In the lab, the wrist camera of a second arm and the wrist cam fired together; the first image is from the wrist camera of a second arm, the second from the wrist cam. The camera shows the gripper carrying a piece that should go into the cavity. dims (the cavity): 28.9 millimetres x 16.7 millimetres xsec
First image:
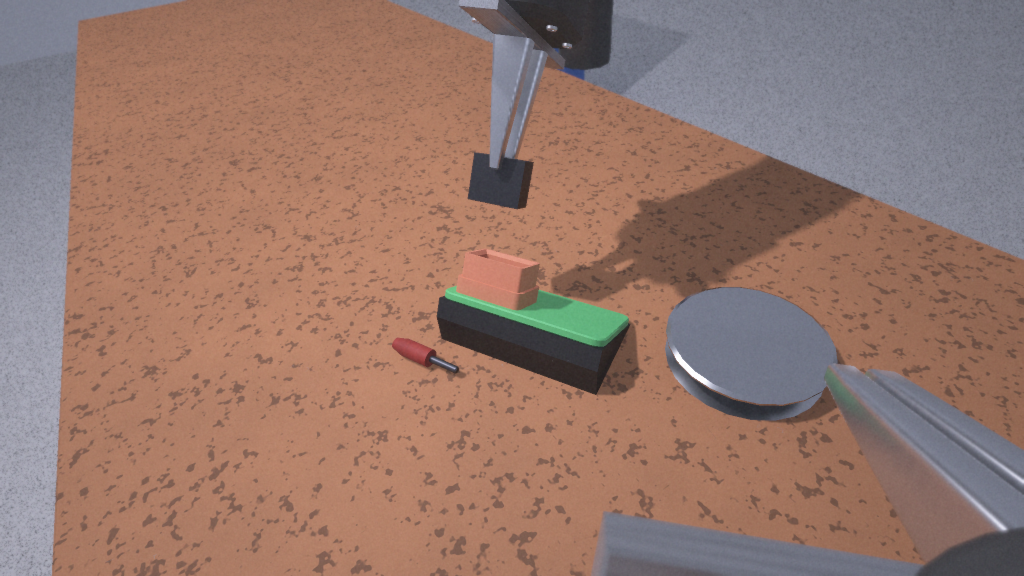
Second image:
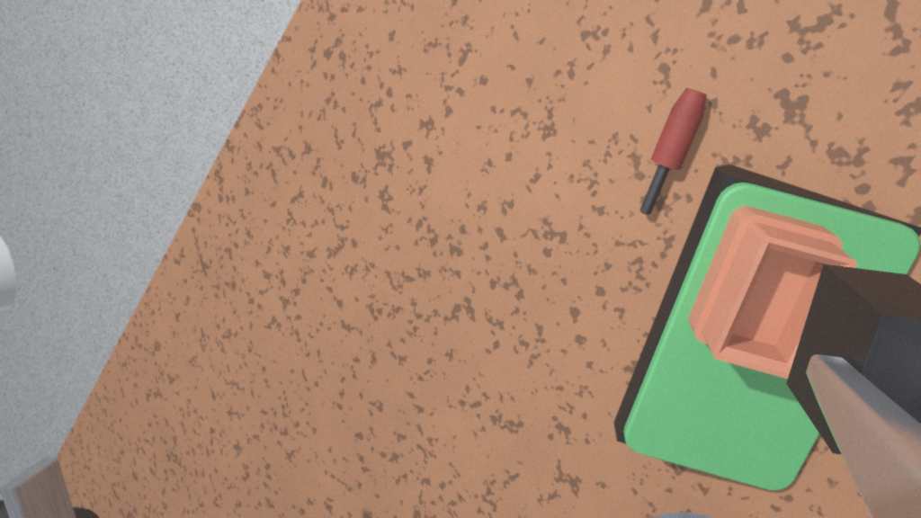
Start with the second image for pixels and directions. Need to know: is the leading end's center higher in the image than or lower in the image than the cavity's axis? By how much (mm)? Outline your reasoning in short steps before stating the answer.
Leading end at (843,331), cavity at (782,311)
Gap along the axis ≈ 28.4 mm
Pushed straight in, it lands at (794,280)
Its miss has a component of 31.4 px up in the image
Scale that way ≈ 3.68 px/mm
Offset = 31.4 / 3.68 = 8.5 mm
=> Higher, 8.5 mm

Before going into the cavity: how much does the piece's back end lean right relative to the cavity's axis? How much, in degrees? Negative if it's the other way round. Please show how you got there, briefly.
Leading end at (843,331)
20 mm back along its center line: (891,380)
If it were straight, that would be at (891,380)
The difference has a component of 0.0 px right
At about 5.96 px/mm, that's 0.0 / 5.96 = 0.0 mm
Its back end leans asin(0.0 / 20) = 0° that way
=> 0

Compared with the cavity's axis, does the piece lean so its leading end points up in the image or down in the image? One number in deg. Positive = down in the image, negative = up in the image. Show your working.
Leading end at (843,331)
20 mm back along its center line: (891,380)
If it were straight, that would be at (891,380)
The difference has a component of 0.0 px up in the image
At about 5.0 px/mm, that's 0.0 / 5.0 = 0.0 mm
Its back end leans asin(0.0 / 20) = 0° that way
=> 0

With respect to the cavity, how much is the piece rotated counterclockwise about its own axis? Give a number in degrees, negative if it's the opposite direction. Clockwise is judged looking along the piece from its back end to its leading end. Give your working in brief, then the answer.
Across its leading end, its midline runs from (823,388) to (864,268)
Matched to the cavity, that would run from (814,386) to (875,270)
So it's rolled about 9° counterclockwise
=> 9
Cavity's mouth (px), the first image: (503,258)
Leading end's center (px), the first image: (497,203)
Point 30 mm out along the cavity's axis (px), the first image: (512,203)
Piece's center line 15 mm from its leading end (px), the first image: (501,175)
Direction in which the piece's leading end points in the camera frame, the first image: [-0.16, 0.95, 0.25]
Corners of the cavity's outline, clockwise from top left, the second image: (773,251), (839,269), (790,367), (728,350)
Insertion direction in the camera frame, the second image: [0.13, -0.34, 0.93]
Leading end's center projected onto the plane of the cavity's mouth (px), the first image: (488,254)

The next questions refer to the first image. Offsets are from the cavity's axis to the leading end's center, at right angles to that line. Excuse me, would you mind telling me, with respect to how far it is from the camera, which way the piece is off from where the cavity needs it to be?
Too far from the camera

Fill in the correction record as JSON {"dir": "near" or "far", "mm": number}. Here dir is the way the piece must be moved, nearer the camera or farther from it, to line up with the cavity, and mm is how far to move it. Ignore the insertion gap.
{"dir": "near", "mm": 3.4}
